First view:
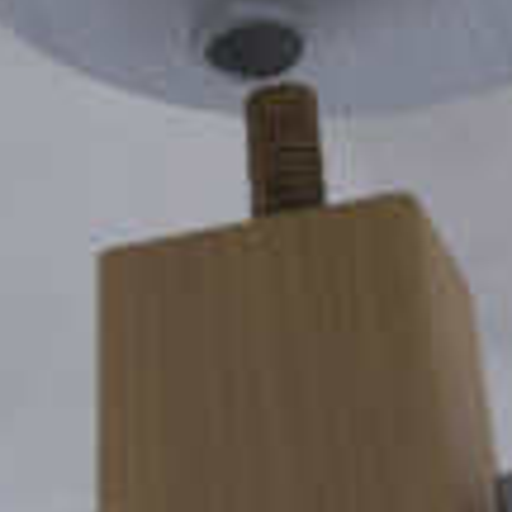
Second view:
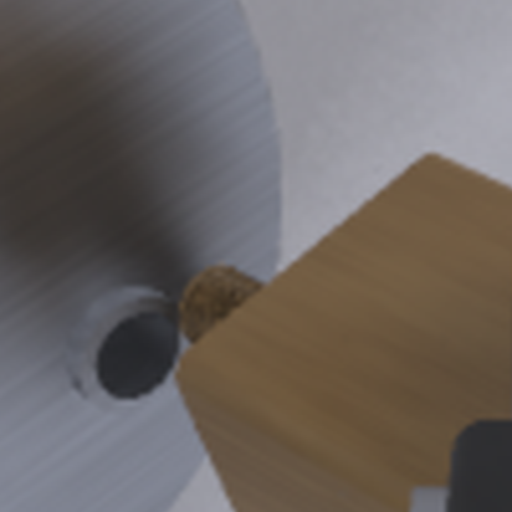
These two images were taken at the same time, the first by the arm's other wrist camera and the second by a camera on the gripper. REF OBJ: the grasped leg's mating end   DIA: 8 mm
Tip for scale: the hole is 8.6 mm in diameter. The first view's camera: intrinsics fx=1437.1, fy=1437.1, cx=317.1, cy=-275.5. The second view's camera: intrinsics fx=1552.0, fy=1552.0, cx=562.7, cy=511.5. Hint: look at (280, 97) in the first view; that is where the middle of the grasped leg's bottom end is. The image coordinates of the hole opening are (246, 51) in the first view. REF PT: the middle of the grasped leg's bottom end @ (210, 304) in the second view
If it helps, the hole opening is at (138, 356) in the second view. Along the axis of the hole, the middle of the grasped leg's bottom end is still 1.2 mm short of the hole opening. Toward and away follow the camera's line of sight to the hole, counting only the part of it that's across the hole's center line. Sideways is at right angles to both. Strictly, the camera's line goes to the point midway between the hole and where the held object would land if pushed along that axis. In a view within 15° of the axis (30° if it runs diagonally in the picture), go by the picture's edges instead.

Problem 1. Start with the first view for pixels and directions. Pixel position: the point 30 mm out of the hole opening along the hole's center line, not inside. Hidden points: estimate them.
(262, 347)
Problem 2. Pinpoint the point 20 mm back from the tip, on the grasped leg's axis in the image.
(295, 290)
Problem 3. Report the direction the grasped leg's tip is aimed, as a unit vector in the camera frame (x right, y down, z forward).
[-0.09, -0.76, 0.65]
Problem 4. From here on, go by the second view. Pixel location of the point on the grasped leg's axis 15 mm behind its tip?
(326, 367)
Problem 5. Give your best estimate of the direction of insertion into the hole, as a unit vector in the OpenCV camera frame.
[-0.70, -0.47, 0.53]
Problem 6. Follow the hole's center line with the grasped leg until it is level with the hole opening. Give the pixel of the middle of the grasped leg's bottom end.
(203, 299)
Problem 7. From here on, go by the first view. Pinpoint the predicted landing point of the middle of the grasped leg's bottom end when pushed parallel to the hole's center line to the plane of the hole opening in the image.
(279, 87)
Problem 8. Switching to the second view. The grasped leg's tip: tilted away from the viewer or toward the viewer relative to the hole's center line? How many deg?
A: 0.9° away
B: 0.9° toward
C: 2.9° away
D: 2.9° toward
D
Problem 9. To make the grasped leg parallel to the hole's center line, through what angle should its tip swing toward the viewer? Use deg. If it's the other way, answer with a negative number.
-2.9
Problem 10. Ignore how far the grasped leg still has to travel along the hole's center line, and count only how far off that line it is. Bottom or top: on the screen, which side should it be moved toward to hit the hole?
bottom
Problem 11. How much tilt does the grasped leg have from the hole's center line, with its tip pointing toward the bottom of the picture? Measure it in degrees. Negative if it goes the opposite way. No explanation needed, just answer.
4.6
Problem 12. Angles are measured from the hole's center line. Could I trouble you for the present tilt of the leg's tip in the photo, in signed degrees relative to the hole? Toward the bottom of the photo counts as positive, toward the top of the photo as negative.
+4.6°
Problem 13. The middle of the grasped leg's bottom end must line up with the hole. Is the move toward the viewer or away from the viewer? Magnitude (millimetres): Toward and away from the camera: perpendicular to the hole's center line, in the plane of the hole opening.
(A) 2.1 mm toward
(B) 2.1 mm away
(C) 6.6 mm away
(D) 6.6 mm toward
A
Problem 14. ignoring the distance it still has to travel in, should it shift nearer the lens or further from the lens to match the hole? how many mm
nearer the lens, 2.1 mm
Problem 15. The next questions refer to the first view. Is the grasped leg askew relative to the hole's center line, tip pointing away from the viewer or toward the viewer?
Toward
